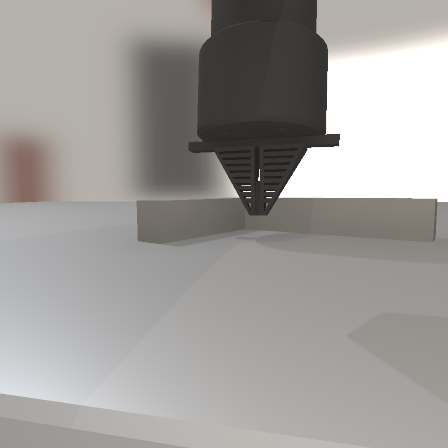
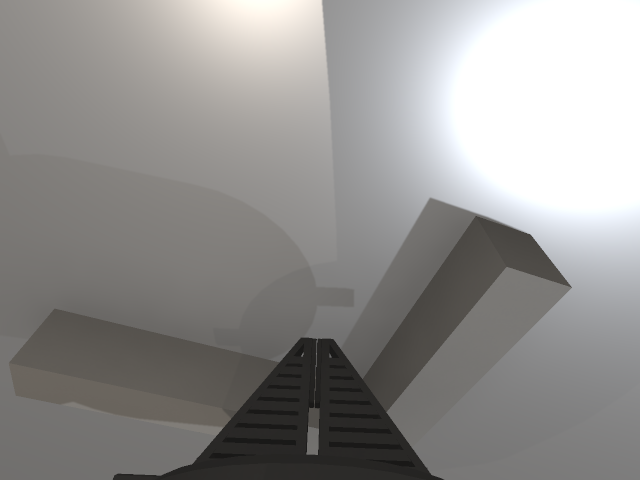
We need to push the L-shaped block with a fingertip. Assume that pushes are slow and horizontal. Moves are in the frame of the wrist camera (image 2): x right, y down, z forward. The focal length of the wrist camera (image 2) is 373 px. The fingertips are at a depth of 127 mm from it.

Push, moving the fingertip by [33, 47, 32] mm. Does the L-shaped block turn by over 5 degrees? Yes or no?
Yes

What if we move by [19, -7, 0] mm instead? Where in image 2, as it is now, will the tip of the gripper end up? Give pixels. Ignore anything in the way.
[373, 320]

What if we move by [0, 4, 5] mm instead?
[317, 350]
